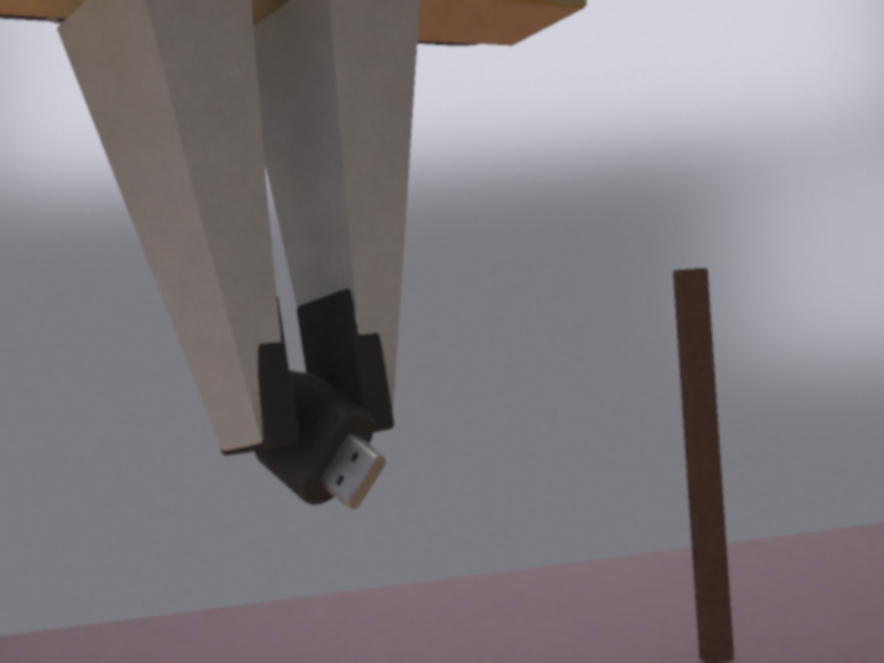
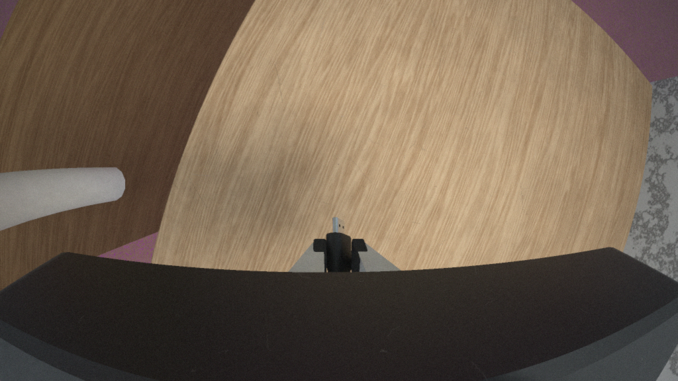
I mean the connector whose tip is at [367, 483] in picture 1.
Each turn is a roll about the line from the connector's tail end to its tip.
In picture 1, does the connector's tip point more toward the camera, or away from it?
toward

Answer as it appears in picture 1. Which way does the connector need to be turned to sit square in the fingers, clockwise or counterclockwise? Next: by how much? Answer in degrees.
counterclockwise, 29 degrees

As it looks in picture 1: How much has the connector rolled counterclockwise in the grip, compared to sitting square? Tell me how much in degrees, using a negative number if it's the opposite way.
-29

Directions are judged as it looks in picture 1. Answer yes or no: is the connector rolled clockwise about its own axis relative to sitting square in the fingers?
yes
